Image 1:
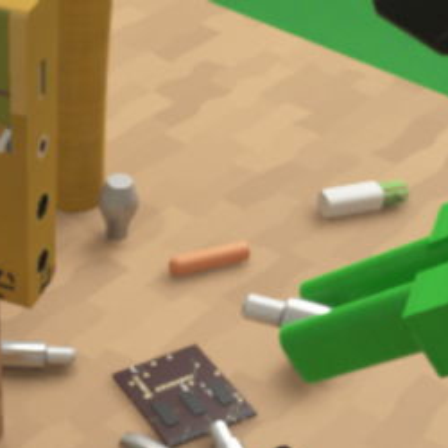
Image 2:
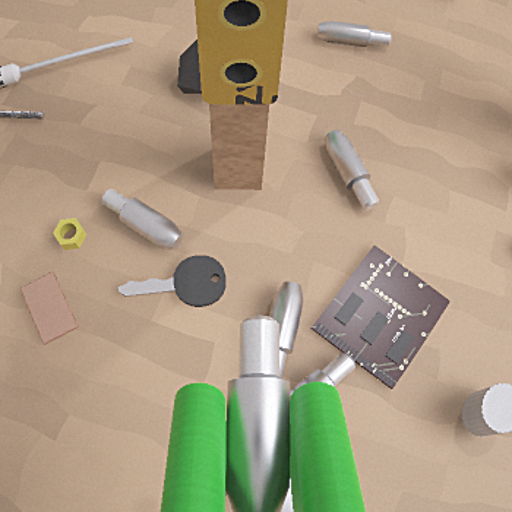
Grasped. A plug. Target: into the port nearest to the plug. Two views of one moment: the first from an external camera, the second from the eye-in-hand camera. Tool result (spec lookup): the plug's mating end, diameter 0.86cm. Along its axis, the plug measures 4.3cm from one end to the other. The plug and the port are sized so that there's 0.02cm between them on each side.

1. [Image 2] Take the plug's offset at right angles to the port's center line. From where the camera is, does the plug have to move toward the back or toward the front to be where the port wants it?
back
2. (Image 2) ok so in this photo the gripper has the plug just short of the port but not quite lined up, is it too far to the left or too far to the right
too far to the right
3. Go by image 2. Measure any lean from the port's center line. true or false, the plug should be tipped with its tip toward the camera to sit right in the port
true
